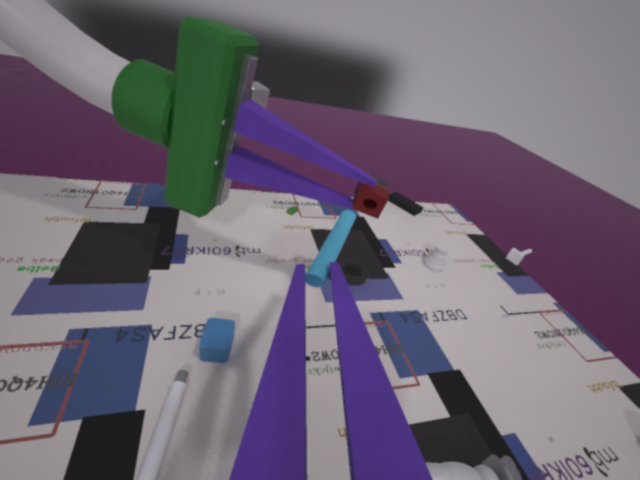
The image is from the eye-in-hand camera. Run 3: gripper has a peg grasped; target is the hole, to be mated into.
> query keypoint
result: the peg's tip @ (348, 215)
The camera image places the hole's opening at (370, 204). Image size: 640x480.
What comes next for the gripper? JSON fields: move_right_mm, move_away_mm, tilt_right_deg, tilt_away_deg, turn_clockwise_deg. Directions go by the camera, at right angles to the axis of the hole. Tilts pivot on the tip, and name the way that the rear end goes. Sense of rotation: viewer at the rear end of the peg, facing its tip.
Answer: {"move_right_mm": 15.6, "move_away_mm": 2.2, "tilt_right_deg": 8, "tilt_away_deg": 3, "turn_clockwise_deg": 10}
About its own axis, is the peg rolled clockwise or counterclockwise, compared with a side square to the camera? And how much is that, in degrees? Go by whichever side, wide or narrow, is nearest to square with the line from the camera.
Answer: 11.9° counterclockwise
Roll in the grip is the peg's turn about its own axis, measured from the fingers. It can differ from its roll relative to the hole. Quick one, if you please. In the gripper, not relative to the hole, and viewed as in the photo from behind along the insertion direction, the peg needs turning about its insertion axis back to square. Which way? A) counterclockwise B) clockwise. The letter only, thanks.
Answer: A
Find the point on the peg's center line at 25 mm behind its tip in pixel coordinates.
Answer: (340, 230)
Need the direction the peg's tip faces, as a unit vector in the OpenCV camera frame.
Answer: [0.29, -0.47, 0.84]
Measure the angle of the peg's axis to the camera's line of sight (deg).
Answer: 27.0
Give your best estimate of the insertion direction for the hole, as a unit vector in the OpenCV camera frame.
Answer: [0.14, -0.53, 0.83]
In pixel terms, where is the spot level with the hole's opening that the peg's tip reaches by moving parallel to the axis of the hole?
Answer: (350, 200)
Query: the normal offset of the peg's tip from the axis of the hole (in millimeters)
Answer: 15.8
